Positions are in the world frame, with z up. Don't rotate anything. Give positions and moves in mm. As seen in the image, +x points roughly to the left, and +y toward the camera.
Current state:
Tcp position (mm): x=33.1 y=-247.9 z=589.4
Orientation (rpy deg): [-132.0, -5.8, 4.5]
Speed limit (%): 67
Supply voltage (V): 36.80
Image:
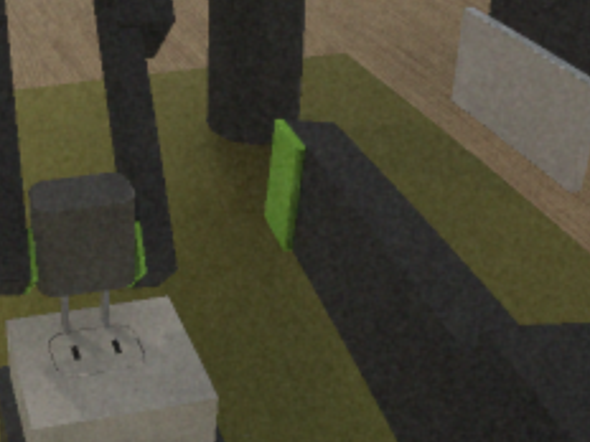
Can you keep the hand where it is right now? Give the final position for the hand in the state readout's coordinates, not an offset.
x=33.1 y=-247.9 z=589.4
